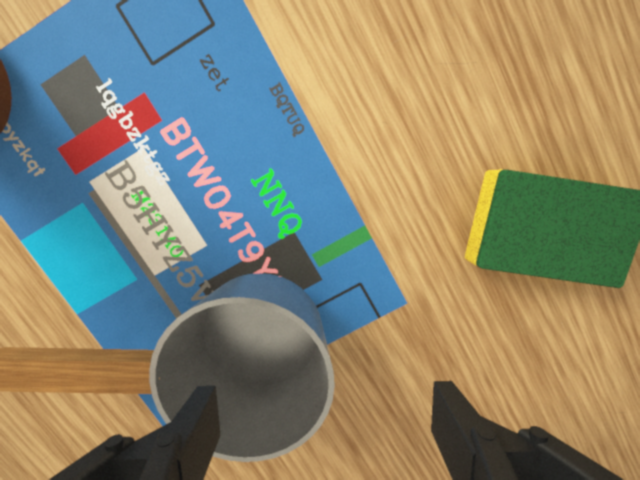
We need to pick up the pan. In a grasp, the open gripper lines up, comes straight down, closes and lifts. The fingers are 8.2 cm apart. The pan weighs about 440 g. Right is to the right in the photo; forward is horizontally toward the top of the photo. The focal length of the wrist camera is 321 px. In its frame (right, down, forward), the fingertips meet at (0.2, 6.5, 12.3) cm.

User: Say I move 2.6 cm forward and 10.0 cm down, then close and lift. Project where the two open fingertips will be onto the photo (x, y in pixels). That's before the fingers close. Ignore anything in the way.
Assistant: (261, 270) and (383, 267)

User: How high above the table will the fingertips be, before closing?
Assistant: 3.1 cm

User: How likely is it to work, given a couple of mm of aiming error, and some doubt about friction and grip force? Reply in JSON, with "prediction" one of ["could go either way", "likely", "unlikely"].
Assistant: {"prediction": "unlikely"}

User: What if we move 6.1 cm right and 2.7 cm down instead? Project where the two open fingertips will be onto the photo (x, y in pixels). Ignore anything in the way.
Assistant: (367, 368) and (542, 365)

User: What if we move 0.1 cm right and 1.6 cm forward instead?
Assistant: (218, 373) and (438, 368)
